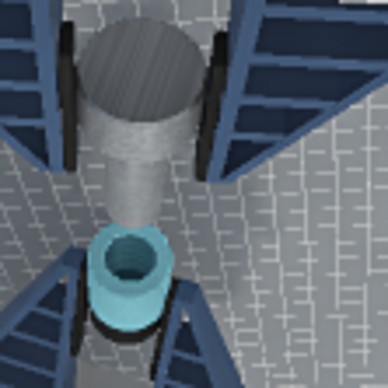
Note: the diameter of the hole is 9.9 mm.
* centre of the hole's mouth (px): (130, 257)
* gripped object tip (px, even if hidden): (133, 205)
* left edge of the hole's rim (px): (104, 255)
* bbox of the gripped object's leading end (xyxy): [109, 184, 156, 226]
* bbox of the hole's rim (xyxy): [104, 234, 155, 281]
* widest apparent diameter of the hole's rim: 51 px
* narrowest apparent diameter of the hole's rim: 47 px
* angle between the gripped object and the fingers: 0°
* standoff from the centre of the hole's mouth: 26.3 mm
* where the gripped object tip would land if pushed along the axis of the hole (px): (129, 264)
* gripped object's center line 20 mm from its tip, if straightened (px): (136, 148)
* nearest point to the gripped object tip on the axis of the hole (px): (134, 196)
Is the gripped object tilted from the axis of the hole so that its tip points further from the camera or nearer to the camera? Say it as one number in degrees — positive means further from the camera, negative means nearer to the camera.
0
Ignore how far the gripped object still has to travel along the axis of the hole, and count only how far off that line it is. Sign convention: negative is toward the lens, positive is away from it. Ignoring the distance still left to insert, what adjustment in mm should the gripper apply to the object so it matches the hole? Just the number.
1.6
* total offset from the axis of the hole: 1.6 mm
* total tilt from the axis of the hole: 0°
